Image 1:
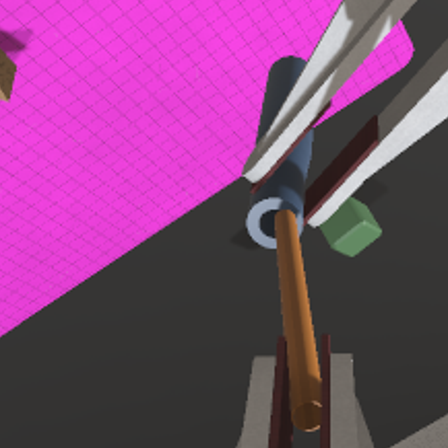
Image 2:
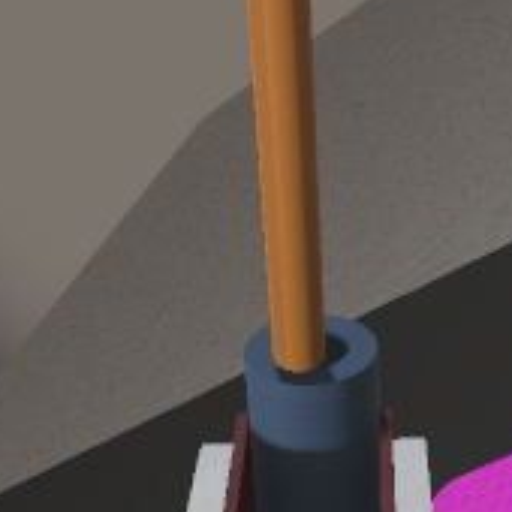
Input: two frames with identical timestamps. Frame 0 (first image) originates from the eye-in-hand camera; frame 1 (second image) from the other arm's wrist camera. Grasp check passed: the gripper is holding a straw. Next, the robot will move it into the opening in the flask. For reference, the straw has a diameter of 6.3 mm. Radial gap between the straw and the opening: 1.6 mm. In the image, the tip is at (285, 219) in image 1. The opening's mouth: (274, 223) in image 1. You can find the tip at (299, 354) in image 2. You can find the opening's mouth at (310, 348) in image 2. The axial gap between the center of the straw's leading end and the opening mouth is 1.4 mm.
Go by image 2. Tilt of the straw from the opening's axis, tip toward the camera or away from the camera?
away
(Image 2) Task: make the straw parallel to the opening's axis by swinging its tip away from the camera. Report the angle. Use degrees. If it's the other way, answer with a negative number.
-8
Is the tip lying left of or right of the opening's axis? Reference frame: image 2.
left
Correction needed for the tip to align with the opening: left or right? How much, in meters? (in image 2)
right, 0.0014 m
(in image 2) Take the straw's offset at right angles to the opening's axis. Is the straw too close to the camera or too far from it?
Too close
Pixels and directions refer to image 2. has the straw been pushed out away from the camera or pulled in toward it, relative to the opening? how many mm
pulled in toward the camera, 3.4 mm
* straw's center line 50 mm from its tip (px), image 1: (292, 284)
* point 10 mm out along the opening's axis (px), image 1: (273, 239)
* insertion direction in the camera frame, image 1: [-0.01, -0.48, 0.88]
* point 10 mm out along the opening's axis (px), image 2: (306, 276)
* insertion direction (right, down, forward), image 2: [0.03, 0.86, 0.50]
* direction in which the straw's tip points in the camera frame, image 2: [0.02, 0.78, 0.62]
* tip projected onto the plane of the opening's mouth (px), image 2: (300, 364)
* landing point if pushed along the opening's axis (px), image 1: (285, 217)
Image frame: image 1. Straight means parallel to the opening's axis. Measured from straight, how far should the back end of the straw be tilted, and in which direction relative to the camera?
7°, away from the camera
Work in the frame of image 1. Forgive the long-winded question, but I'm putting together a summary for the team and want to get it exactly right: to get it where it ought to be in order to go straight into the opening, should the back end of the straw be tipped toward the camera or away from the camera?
Away
